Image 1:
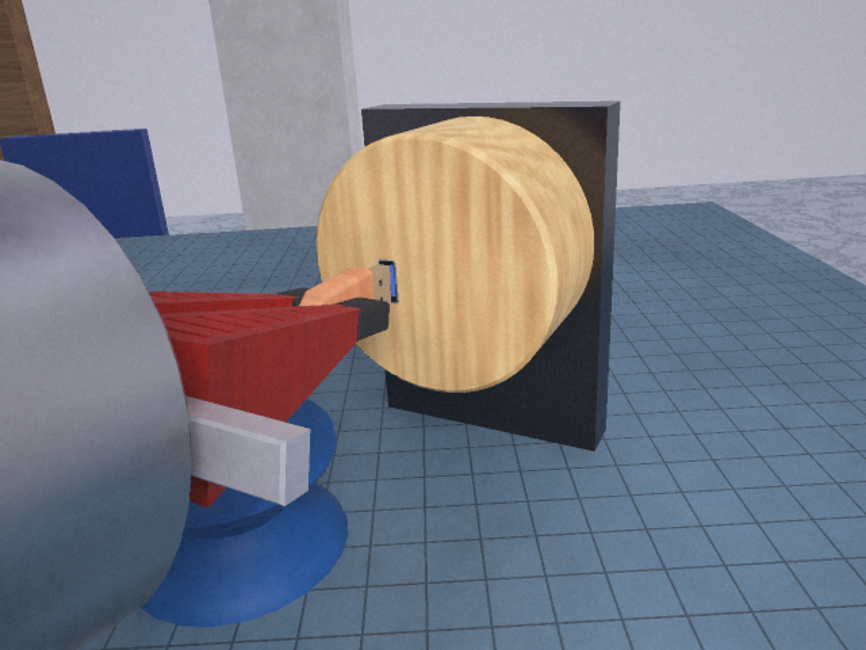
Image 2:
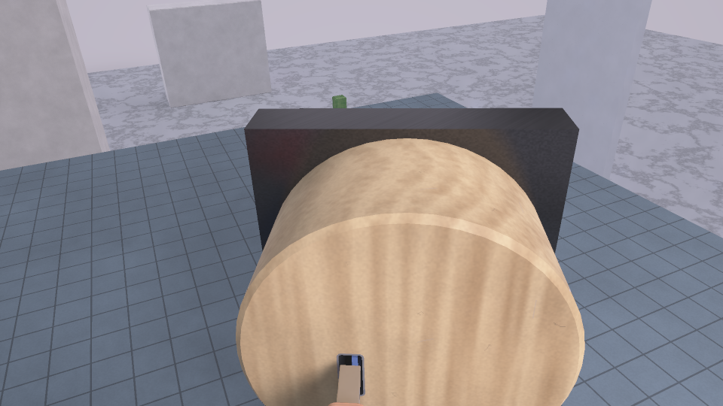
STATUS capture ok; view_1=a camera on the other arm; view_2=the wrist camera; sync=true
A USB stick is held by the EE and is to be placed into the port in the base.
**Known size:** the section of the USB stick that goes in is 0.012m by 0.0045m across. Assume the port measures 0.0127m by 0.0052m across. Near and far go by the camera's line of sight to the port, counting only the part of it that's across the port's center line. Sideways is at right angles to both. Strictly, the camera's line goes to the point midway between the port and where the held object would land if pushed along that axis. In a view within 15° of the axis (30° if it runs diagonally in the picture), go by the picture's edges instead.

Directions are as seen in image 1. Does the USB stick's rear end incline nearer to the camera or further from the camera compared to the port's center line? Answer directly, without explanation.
Nearer
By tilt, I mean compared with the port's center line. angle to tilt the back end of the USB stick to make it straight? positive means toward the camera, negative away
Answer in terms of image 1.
-2°
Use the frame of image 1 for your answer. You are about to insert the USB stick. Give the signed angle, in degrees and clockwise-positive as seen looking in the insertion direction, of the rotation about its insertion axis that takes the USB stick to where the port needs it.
-3°
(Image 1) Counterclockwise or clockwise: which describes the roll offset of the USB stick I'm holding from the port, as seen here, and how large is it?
Clockwise, 3°.
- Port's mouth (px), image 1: (388, 281)
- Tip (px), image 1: (384, 284)
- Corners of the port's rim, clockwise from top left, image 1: (378, 260), (394, 261), (397, 303), (382, 300)
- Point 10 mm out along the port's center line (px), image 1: (370, 292)
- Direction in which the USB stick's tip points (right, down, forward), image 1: [0.43, -0.35, 0.83]
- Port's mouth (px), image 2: (351, 375)
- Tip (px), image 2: (350, 383)
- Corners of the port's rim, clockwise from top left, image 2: (338, 354), (361, 355), (363, 394), (340, 394)
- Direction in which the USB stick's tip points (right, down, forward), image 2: [0.04, -0.48, 0.87]
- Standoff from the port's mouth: 2.4 mm
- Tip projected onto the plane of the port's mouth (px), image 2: (351, 375)
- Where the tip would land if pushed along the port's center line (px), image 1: (388, 281)
